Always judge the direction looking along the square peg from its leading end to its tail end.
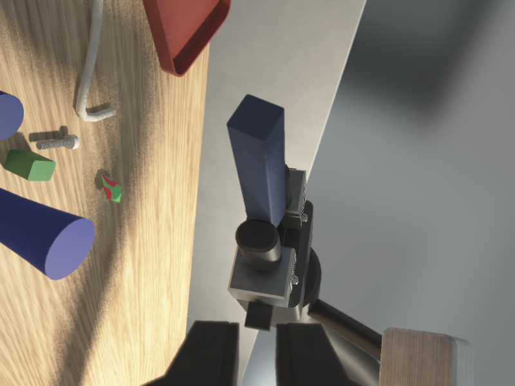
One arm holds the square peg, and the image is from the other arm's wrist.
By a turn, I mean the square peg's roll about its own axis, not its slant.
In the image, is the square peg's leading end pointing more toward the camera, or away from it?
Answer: Toward
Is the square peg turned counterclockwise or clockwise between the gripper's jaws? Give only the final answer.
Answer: Clockwise
